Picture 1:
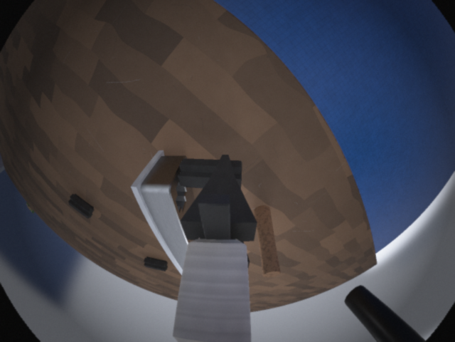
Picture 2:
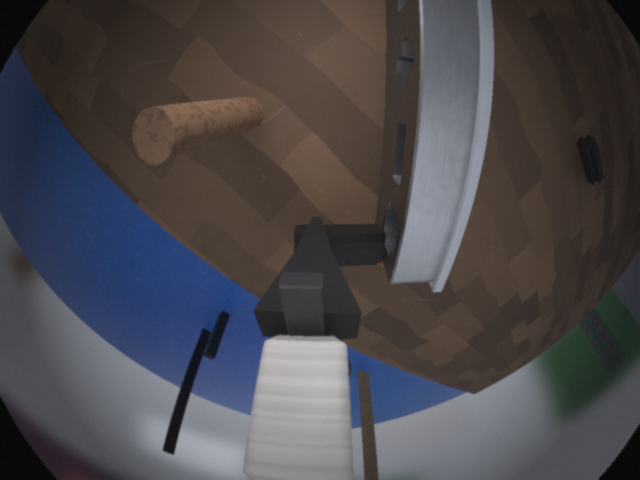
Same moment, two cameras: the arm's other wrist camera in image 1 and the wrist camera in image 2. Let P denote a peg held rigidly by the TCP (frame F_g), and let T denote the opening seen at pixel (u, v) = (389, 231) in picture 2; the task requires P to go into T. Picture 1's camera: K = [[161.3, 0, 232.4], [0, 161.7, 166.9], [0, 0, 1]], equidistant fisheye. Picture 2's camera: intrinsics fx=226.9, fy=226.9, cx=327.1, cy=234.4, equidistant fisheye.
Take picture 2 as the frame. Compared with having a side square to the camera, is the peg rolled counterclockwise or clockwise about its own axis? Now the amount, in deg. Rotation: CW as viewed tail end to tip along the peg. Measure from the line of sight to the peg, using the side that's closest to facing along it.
35° clockwise

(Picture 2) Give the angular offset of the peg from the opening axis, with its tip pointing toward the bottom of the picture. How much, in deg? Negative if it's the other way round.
-1

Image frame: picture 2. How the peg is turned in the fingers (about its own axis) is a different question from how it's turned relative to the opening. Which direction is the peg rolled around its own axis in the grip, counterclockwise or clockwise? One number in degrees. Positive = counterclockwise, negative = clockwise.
0

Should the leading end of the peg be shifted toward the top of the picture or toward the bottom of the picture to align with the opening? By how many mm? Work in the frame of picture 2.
8 mm up

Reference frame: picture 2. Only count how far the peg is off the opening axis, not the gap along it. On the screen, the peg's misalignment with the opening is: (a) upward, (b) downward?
(b) downward

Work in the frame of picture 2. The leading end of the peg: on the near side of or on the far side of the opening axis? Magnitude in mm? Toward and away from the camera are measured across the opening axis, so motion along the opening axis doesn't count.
21 mm to the far side

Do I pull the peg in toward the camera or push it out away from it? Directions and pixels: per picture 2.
Pull it in toward the camera, 21 mm.

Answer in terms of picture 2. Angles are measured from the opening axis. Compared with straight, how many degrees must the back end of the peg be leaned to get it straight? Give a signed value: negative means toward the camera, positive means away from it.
+3°
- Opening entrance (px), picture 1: (181, 195)
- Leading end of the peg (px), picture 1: (182, 172)
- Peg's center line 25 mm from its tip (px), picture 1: (207, 174)
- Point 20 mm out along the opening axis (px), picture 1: (201, 196)
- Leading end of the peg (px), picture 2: (379, 244)
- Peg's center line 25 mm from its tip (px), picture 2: (343, 245)
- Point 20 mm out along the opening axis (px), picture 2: (356, 231)
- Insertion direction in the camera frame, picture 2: [1.00, 0.00, 0.00]
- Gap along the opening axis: 1 mm
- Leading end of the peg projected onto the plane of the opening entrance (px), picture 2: (381, 244)
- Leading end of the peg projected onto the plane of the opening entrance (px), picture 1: (181, 172)

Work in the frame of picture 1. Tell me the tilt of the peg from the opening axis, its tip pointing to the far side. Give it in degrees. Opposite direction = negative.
2

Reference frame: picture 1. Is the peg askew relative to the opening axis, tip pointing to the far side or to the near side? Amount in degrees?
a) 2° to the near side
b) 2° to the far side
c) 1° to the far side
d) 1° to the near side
b
